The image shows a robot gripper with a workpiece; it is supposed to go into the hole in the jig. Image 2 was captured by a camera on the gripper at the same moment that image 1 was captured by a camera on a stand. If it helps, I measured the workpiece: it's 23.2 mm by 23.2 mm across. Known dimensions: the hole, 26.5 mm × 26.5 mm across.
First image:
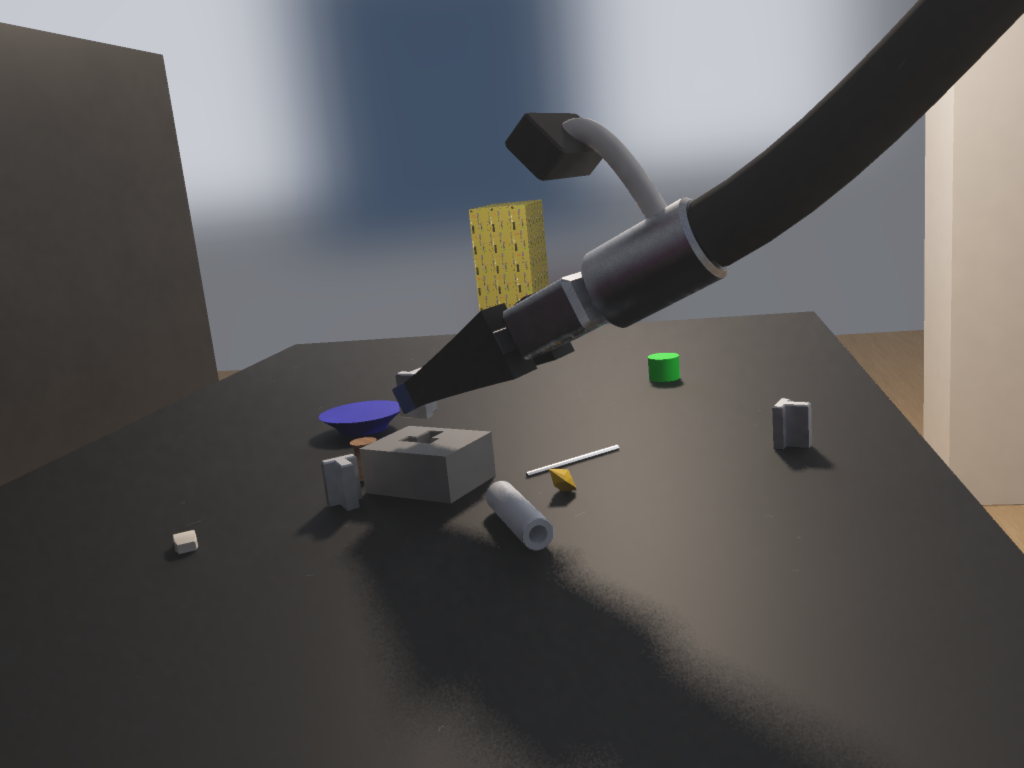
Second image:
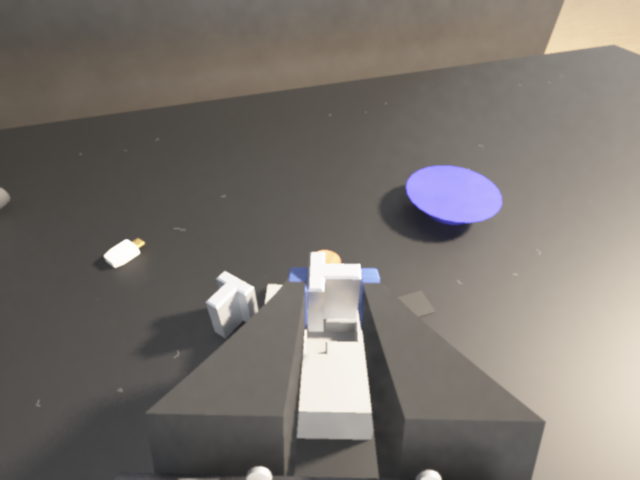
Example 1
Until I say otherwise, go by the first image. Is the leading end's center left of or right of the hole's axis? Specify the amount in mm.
right, 0.4 mm
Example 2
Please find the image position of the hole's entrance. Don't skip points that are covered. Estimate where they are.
(425, 436)
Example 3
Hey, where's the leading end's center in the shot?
(423, 414)
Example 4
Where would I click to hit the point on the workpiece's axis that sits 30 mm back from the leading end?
(418, 373)
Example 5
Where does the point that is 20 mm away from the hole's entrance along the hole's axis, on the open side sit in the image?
(422, 409)
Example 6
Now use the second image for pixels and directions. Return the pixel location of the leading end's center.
(332, 312)
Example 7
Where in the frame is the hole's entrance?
(330, 330)
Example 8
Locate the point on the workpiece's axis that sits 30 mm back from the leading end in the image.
(334, 273)
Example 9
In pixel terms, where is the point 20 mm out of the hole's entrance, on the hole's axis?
(331, 307)
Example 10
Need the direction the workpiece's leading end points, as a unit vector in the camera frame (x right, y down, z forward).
[0.00, 0.72, 0.70]
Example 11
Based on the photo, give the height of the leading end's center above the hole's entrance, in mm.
16.2 mm
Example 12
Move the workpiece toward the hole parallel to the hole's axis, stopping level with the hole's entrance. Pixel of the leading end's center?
(331, 331)
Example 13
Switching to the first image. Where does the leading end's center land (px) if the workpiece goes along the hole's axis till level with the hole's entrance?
(426, 436)
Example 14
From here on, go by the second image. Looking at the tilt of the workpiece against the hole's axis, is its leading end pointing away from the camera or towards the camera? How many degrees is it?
away, 0.1 degrees
